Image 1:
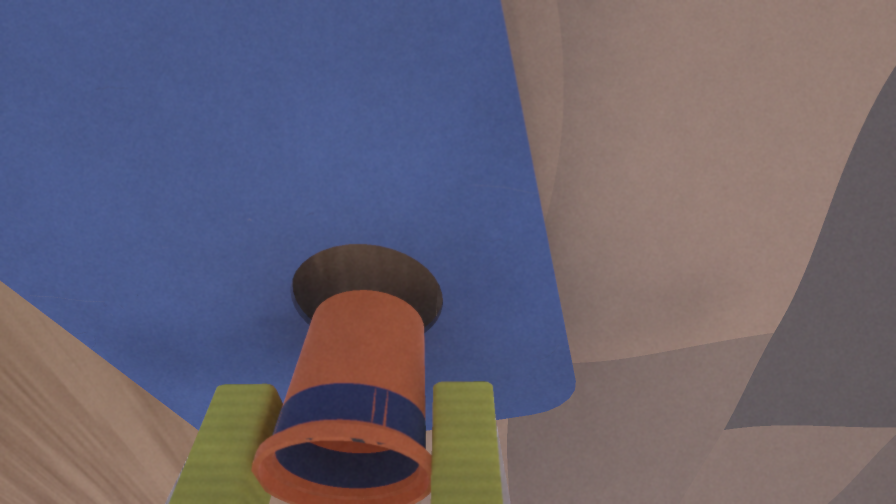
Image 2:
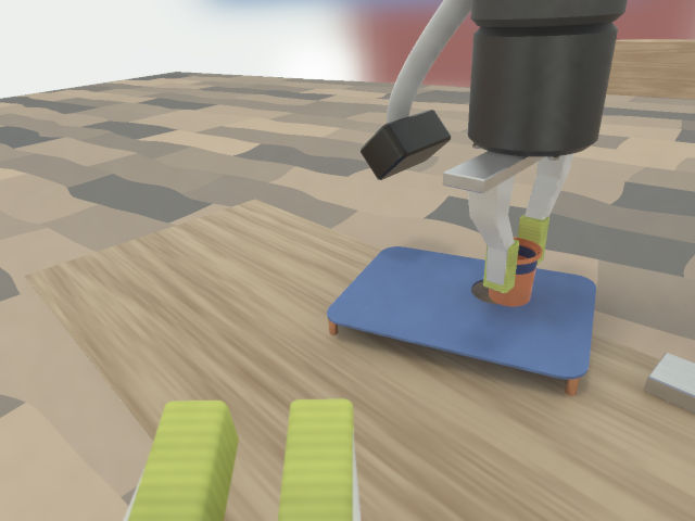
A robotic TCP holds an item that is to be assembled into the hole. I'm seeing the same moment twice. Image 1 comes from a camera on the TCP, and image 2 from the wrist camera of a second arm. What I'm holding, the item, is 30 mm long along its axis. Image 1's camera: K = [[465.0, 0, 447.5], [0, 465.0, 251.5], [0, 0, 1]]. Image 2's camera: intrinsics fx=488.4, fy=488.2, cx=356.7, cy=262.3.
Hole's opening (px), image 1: (367, 301)
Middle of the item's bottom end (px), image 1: (368, 328)
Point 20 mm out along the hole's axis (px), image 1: (352, 392)
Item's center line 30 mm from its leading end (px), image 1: (345, 478)
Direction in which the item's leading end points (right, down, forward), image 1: [-0.01, -0.66, 0.75]
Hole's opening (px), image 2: (496, 290)
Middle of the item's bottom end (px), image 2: (509, 295)
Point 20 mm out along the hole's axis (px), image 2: (499, 260)
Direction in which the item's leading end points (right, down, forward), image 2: [0.05, 0.88, 0.47]
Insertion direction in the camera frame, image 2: [0.05, 0.88, 0.47]
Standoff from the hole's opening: 0.2 mm
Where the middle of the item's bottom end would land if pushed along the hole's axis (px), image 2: (509, 295)
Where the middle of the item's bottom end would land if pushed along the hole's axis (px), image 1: (368, 327)

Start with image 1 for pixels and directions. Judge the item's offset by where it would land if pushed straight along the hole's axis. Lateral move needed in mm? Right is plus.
-1.1 mm

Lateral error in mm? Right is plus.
1.1 mm

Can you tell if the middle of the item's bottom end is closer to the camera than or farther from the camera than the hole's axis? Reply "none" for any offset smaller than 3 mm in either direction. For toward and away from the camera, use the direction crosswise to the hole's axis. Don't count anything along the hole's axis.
Farther

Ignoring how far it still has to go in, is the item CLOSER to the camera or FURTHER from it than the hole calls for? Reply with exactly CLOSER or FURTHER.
FURTHER

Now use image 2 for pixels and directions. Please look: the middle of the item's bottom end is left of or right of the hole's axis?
Right

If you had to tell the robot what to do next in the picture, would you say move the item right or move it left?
I'd say move it left.
